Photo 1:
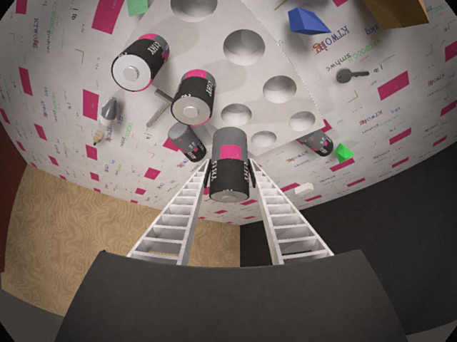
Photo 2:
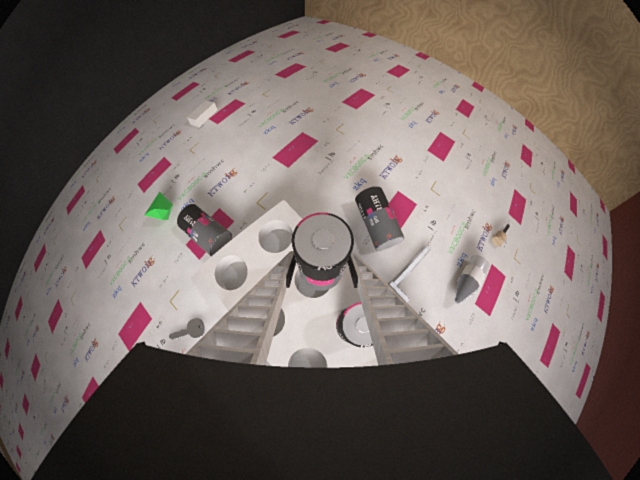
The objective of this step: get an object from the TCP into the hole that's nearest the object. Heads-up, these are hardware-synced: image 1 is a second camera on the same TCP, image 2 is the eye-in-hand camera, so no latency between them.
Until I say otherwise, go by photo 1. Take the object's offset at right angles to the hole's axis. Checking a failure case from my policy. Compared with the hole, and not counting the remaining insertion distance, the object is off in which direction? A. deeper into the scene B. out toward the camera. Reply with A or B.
A

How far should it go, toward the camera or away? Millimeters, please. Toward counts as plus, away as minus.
+1.7 mm

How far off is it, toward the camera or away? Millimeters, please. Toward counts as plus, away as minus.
-1.7 mm

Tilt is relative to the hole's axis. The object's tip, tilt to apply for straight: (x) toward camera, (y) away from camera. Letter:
y

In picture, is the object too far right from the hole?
No

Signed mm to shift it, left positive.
-6.7 mm
